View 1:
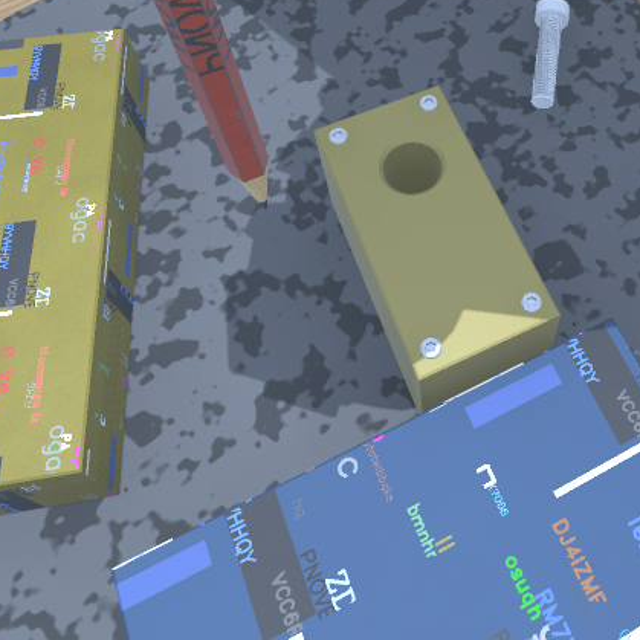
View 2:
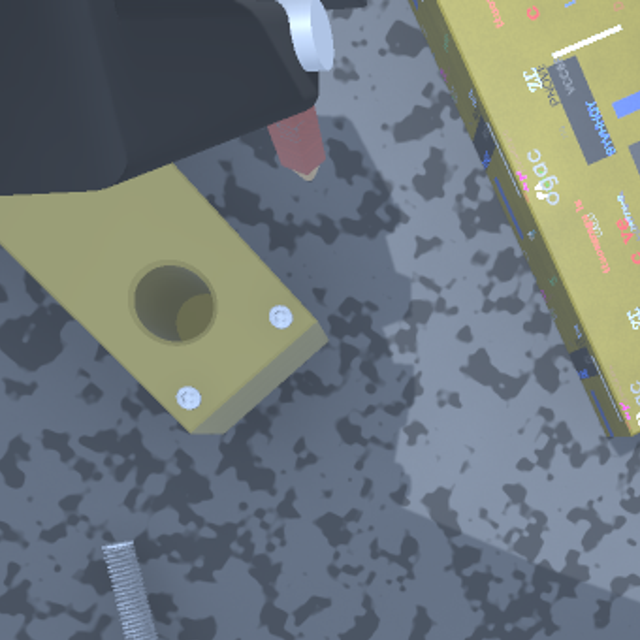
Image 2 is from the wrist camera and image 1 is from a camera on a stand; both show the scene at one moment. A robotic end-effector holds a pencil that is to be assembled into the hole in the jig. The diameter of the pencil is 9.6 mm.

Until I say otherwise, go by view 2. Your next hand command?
Shift the pencil 30.2 mm left and 25.6 mm down in the image. Then push it straight in.

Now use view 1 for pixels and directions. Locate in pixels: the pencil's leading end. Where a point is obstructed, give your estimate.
[265, 207]

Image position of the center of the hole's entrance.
[412, 165]

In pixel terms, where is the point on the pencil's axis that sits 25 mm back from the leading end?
[246, 157]

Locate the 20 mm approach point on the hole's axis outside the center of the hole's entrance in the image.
[408, 126]

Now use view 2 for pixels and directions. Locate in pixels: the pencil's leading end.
[310, 180]

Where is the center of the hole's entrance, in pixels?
[173, 303]

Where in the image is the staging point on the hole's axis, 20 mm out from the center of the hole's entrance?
[149, 288]

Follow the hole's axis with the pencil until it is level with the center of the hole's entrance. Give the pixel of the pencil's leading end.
[312, 187]

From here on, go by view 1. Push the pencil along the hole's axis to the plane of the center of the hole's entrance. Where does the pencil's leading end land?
[269, 217]

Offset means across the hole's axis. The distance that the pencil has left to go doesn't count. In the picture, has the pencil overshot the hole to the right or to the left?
It has overshot to the left.
